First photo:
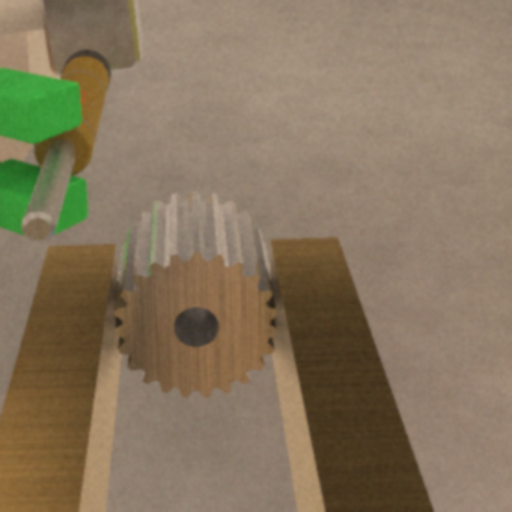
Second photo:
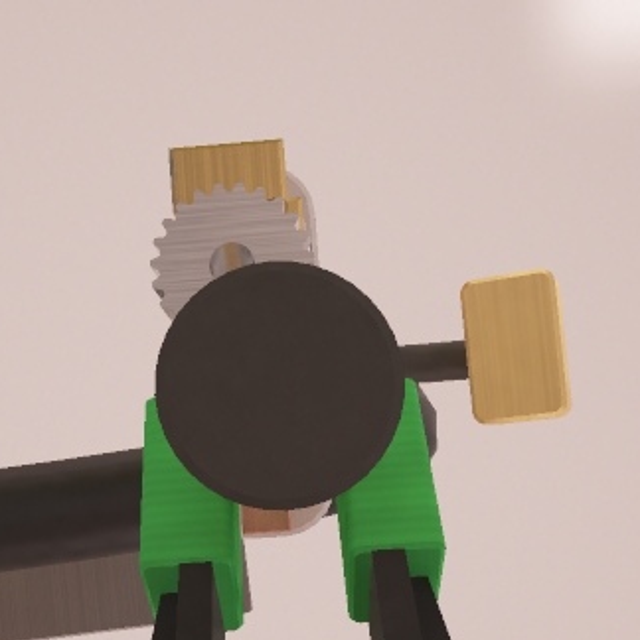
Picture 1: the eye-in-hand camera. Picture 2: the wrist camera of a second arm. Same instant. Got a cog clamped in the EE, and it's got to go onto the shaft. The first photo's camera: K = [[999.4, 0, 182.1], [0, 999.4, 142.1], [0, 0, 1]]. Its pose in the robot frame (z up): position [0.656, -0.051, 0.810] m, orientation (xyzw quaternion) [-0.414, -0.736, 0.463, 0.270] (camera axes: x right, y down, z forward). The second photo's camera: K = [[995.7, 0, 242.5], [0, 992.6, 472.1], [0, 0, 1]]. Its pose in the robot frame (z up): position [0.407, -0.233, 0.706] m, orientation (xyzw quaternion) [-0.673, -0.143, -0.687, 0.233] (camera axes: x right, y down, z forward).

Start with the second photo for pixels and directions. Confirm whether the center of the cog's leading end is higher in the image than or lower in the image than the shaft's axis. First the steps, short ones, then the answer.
Leading end at (232, 264), shaft at (282, 437)
Gap along the axis ≈ 1.6 mm
Pushed straight on, it lands at (231, 262)
Its miss has a component of 174.5 px up in the image
Scale that way ≈ 6.47 px/mm
Offset = 174.5 / 6.47 = 27.0 mm
So: Higher
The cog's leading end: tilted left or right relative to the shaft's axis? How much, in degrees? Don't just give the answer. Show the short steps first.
Leading end at (232, 264)
10 mm back along its center line: (235, 276)
If it were straight, that would be at (235, 276)
The difference has a component of 0.0 px left
At about 6.02 px/mm, that's 0.0 / 6.02 = 0.0 mm
Its back end leans asin(0.0 / 10) = 0° that way
So: 0°
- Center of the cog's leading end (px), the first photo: (194, 258)
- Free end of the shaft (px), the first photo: (37, 229)
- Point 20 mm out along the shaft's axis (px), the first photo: (21, 281)
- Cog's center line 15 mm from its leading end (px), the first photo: (195, 299)
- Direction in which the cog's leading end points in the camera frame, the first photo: [0.00, -0.34, 0.94]
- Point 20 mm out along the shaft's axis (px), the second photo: (283, 440)
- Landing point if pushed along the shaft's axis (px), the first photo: (193, 254)
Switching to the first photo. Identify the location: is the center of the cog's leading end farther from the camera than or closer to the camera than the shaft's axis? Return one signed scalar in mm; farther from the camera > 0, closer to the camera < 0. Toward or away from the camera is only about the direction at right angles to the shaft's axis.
+1.0
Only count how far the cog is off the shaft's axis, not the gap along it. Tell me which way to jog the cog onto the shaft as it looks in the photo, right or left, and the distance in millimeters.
Left, 28.1 millimeters
